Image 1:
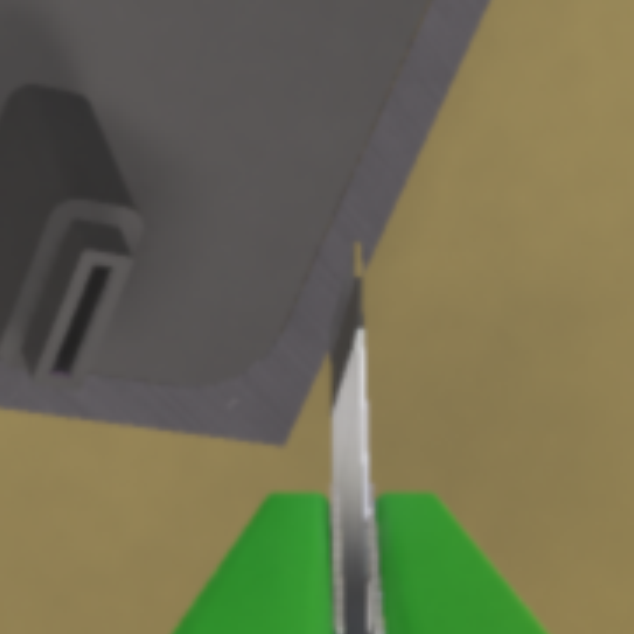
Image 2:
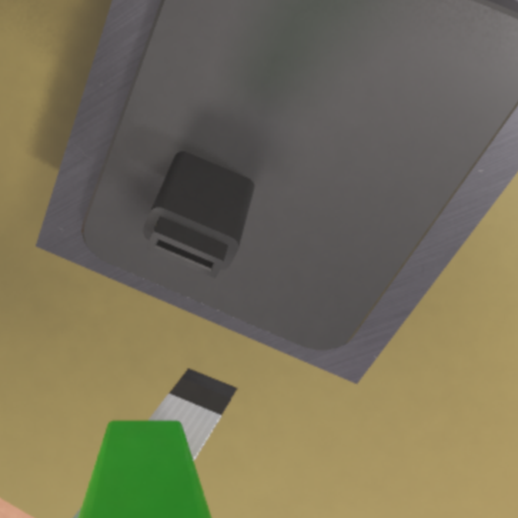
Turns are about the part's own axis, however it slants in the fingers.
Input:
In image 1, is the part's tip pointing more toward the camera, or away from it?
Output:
Away
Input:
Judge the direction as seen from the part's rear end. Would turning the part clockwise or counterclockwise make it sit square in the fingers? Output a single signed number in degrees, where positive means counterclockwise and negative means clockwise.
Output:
12
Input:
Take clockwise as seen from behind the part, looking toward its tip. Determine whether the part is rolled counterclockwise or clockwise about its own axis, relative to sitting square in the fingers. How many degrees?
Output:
12° clockwise
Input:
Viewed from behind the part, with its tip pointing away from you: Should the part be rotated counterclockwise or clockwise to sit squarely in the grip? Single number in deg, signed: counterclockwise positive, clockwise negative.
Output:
12
